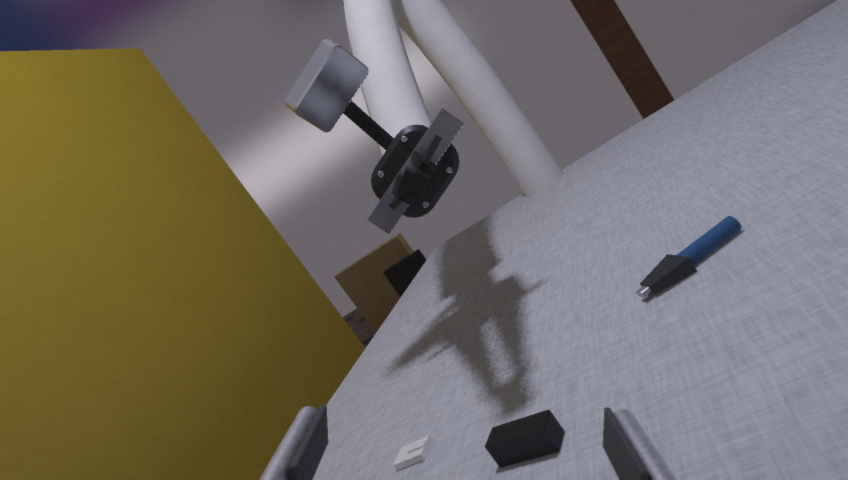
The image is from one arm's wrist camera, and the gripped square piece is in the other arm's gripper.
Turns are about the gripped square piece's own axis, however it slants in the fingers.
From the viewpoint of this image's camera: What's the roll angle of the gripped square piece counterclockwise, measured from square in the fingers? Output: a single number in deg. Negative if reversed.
+15

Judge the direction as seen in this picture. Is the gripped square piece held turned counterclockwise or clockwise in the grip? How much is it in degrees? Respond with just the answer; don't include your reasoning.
Counterclockwise, 15°

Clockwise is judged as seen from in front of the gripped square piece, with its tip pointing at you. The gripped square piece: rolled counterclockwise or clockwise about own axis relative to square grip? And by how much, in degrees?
Counterclockwise, 15°
